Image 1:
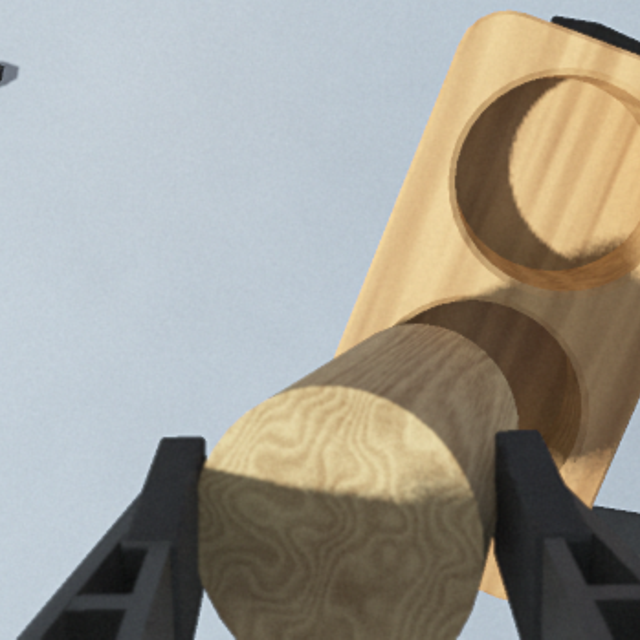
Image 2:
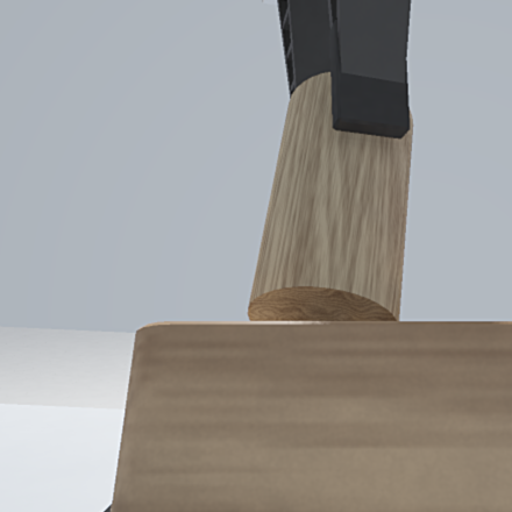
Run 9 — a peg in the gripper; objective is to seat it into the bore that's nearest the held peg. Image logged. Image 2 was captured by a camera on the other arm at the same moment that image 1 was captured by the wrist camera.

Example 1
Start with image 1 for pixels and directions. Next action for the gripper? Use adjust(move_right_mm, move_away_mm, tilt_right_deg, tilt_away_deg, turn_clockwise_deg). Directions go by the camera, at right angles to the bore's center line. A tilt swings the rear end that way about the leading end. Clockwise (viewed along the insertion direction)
adjust(8.3, 0.4, 8, 7, 0)
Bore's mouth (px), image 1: (472, 407)
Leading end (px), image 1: (419, 421)
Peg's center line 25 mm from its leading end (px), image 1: (387, 463)
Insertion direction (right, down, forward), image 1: [0.12, -0.06, 0.99]
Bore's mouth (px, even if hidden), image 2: (331, 357)
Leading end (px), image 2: (324, 323)
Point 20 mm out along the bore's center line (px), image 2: (335, 255)
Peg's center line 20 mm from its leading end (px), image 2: (335, 239)
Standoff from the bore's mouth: 8.7 mm
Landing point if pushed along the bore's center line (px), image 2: (322, 367)
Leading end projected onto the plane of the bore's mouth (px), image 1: (420, 403)
